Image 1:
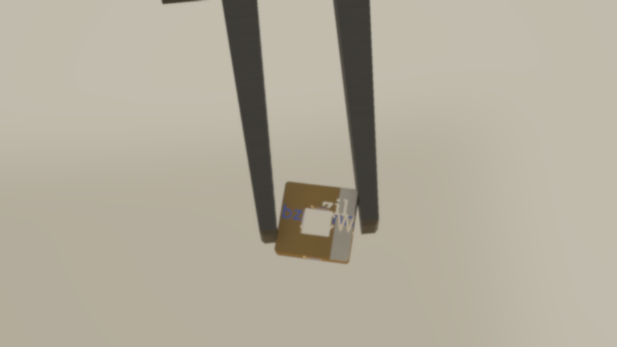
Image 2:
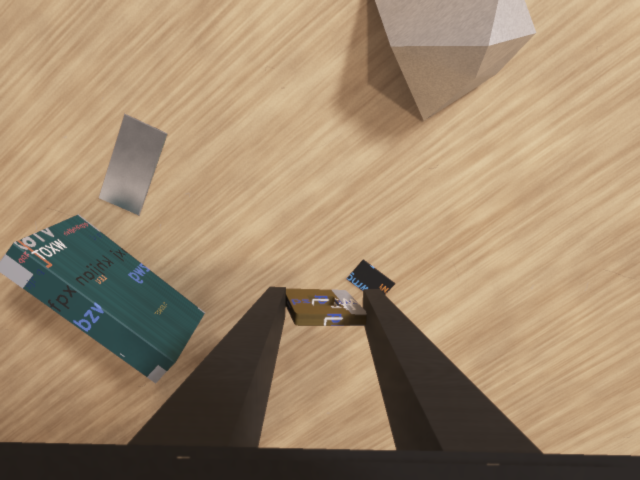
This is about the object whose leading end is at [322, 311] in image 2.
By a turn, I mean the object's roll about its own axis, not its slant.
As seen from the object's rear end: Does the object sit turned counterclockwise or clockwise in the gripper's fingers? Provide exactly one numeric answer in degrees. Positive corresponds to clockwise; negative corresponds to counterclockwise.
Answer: -14
